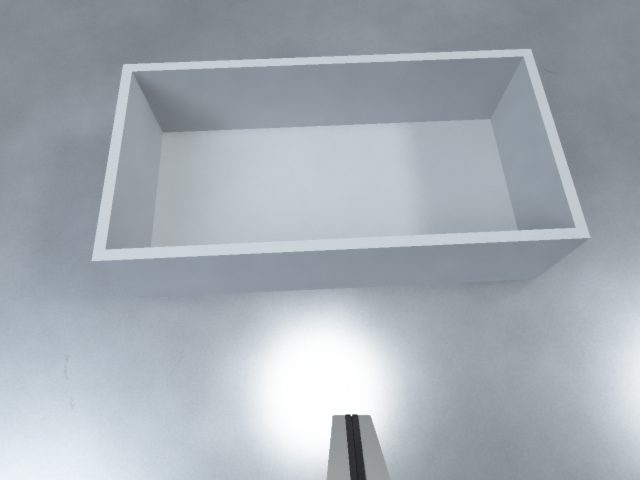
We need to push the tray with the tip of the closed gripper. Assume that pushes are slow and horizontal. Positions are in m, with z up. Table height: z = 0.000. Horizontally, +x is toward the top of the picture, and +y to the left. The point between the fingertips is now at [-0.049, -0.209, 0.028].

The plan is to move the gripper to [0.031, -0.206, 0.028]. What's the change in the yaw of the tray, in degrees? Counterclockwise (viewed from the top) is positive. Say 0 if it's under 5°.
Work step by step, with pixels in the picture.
The push goes from [351, 420] to [338, 200].
In the picture, it goes mostly up.
The center of mass is at [333, 181]. Projected to the push's height, it's at [334, 165].
The push's line passes through the center of mass.
Pushing up, through the center of mass, slides it with almost no turn.
Answer: 0

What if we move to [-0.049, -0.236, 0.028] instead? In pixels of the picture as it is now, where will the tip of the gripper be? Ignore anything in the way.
[435, 420]
